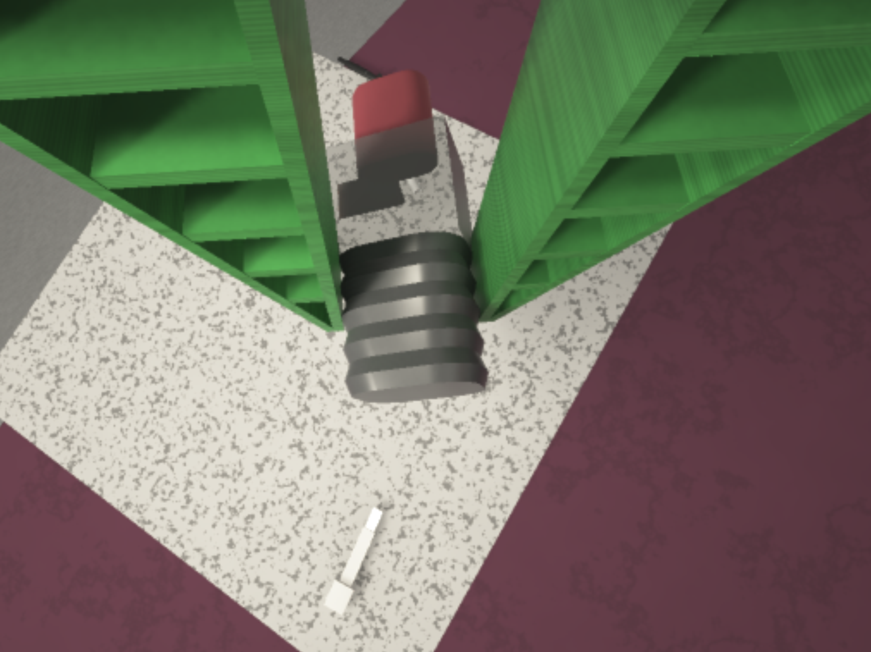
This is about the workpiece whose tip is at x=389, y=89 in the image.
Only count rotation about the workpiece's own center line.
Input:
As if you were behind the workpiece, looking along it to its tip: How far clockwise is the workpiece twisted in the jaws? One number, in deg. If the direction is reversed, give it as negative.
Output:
-19

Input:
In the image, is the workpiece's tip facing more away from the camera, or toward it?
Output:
away
